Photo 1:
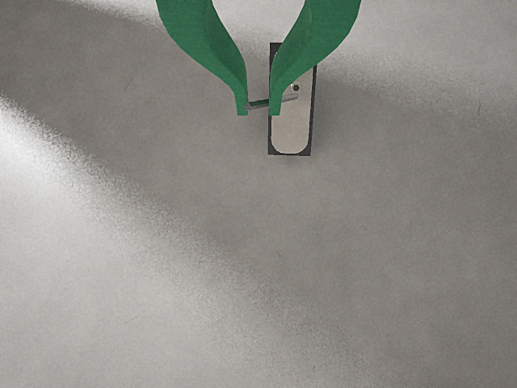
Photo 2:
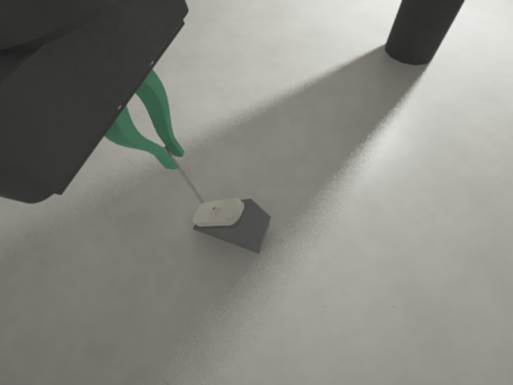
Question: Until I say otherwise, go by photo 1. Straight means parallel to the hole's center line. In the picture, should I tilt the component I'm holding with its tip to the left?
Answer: Yes
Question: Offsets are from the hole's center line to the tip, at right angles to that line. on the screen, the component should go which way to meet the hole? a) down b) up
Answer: b
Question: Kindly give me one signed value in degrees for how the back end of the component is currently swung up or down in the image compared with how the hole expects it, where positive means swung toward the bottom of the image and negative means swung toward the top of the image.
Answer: +4°
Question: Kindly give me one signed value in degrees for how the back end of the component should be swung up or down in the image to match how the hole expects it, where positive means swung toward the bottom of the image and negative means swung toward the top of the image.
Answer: -4°
